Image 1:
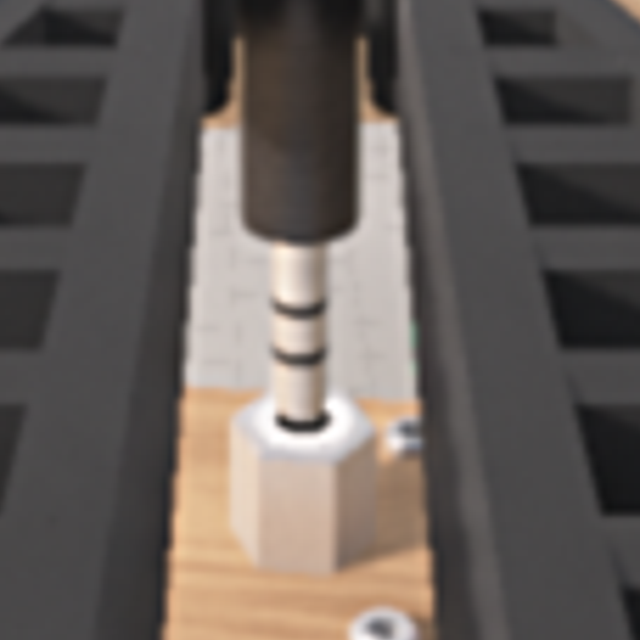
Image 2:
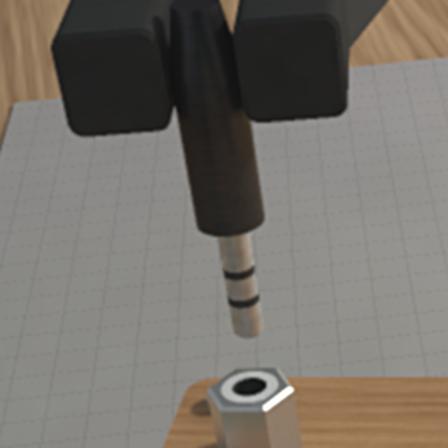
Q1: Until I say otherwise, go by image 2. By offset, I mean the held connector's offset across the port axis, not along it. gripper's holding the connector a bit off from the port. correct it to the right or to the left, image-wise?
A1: to the left

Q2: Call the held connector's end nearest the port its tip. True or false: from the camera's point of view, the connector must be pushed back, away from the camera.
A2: False

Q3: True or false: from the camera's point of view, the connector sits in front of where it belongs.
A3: False
